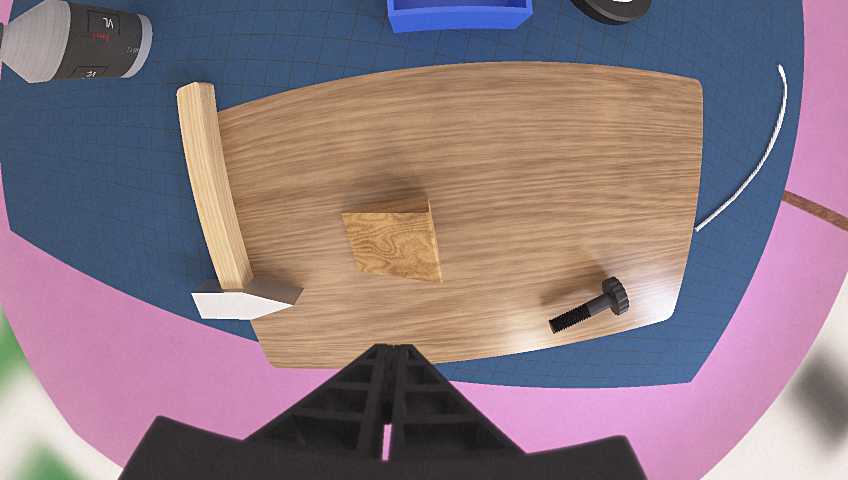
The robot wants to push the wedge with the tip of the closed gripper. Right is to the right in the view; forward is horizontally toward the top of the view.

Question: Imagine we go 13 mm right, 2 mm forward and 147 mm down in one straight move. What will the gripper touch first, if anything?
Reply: The wedge
